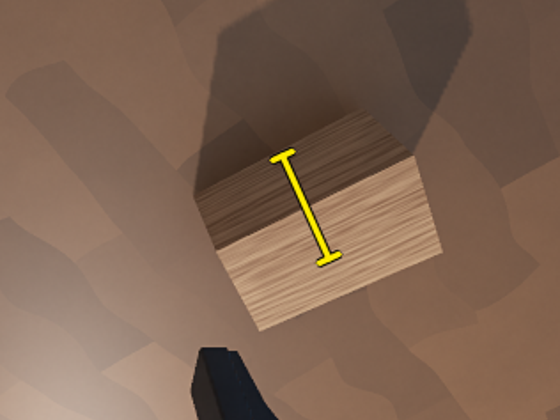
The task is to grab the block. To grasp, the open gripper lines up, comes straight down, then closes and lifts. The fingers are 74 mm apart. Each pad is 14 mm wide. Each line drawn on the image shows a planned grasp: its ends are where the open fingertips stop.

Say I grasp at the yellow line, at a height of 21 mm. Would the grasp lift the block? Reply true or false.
true
